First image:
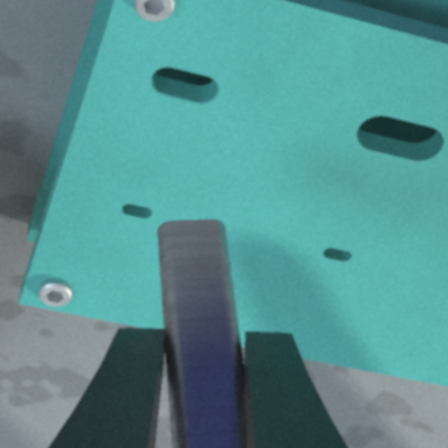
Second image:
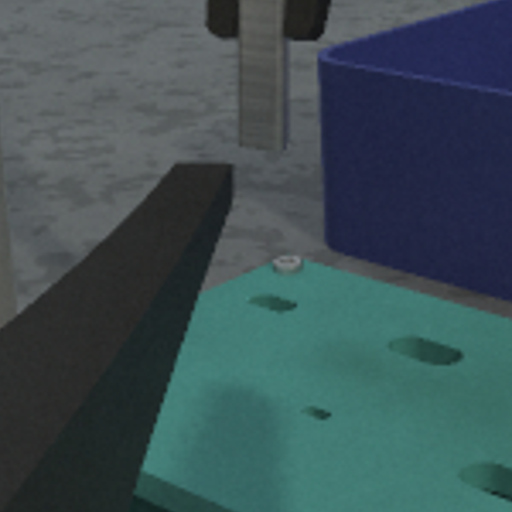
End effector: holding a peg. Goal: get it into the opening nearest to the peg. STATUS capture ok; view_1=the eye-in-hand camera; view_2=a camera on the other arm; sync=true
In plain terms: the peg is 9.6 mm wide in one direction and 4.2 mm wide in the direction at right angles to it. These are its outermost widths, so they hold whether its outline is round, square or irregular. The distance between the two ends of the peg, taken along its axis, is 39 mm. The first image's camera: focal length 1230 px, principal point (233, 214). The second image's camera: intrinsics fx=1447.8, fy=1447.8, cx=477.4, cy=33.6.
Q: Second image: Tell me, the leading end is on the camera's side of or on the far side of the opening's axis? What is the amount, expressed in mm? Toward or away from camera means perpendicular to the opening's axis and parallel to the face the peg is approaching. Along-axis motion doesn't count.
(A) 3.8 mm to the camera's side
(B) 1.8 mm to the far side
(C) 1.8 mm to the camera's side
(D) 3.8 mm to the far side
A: C
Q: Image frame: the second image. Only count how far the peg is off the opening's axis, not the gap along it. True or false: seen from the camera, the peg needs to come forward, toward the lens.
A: False
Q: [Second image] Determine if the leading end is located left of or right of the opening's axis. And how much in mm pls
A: left, 0.3 mm
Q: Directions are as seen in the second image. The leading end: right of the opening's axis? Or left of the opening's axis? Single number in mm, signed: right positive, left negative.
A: -0.3
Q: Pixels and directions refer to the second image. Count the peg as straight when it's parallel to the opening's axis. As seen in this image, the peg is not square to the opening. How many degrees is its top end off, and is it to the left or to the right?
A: 3 degrees, to the right
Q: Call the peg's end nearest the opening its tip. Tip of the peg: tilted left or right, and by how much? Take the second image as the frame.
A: Left by 3°
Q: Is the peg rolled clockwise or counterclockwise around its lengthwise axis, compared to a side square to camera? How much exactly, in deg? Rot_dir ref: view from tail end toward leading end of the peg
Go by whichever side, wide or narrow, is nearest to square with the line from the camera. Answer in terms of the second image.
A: Unclear from this view: probably between 54 deg clockwise and 24 deg clockwise. I'd look again from closer, or from another side.
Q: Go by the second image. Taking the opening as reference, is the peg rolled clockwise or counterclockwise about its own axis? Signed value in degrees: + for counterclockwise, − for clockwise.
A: 16
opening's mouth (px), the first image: (184, 85)
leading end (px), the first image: (191, 231)
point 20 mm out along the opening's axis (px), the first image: (186, 169)
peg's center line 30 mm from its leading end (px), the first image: (208, 399)
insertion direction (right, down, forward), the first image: [-0.04, -0.67, 0.74]
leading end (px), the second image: (262, 146)
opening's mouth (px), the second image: (272, 302)
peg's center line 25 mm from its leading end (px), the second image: (263, 12)
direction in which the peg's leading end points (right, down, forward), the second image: [-0.04, 0.97, 0.23]
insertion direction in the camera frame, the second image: [0.02, 0.97, 0.22]
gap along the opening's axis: 31.2 mm
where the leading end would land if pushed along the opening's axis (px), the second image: (270, 306)
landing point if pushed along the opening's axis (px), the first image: (188, 94)
